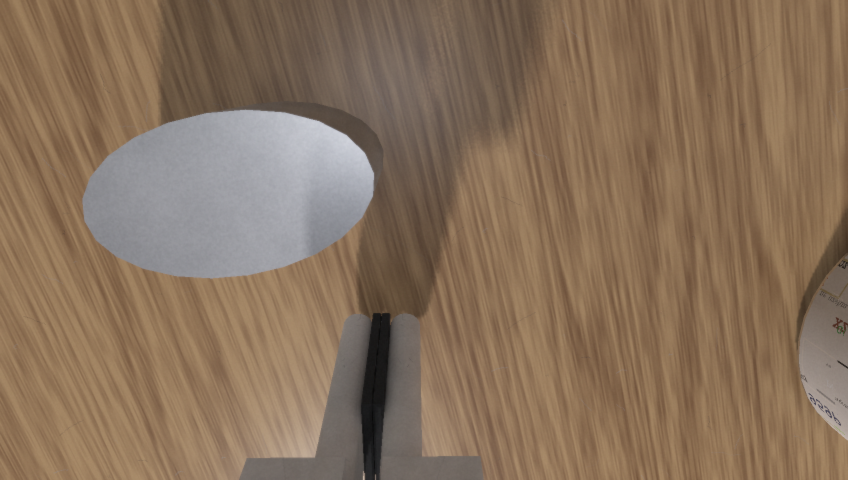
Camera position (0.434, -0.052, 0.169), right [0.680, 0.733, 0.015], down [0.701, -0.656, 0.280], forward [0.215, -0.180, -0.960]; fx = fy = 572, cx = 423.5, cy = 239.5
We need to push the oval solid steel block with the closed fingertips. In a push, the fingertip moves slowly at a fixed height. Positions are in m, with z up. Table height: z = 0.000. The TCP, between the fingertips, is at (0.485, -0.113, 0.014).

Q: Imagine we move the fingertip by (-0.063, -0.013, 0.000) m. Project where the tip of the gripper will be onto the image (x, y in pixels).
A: (193, 225)

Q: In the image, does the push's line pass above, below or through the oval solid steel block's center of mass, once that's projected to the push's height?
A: Below it

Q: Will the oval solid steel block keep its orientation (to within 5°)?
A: No.
